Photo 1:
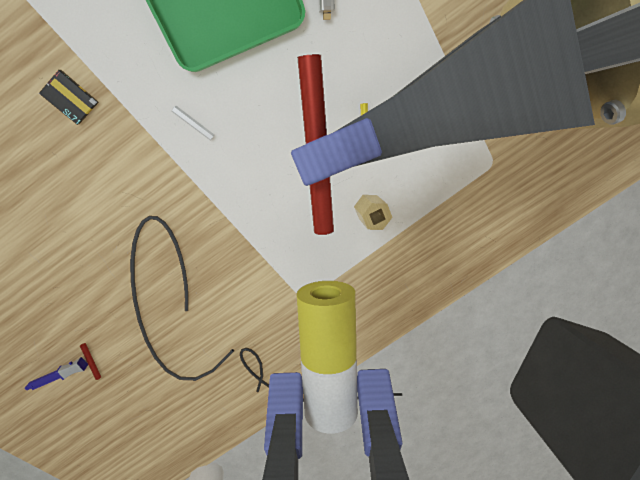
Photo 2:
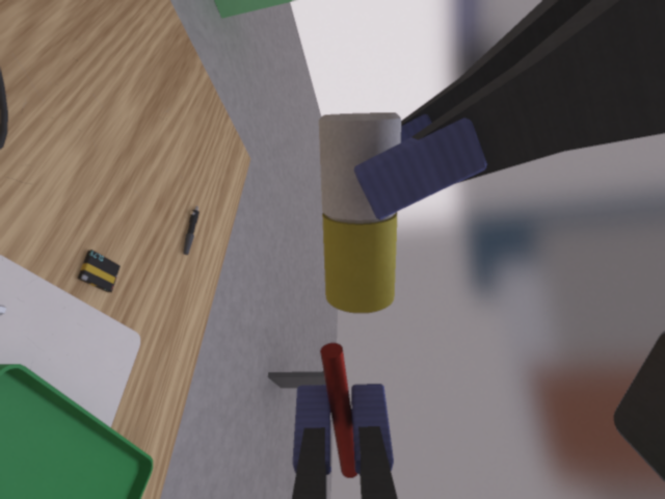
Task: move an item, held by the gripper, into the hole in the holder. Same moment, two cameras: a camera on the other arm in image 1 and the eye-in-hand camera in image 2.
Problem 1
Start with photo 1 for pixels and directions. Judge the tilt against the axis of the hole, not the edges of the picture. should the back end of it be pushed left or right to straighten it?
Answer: right

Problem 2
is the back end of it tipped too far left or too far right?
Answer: left

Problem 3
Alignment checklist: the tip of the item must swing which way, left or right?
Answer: left

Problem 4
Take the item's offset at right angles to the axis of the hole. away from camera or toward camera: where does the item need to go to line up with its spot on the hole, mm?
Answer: toward camera, 7 mm

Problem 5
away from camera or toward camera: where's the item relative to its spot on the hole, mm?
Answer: away from camera, 7 mm

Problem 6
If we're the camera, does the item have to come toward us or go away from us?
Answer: toward us

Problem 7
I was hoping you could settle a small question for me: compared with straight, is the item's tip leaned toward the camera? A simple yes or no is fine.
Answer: No
